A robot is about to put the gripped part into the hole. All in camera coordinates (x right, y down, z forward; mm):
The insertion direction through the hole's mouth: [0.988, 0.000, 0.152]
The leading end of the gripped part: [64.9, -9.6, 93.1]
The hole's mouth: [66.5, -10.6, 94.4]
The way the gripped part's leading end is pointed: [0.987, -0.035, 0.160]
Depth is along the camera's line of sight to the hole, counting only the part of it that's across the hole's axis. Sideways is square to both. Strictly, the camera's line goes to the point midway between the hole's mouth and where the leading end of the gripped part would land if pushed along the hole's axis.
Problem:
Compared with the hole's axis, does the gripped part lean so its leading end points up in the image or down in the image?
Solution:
up
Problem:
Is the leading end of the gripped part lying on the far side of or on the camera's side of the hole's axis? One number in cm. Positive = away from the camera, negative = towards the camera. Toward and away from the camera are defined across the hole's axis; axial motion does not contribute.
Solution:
-0.1
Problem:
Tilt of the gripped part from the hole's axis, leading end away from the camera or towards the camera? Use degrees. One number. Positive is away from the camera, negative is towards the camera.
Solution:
0.7
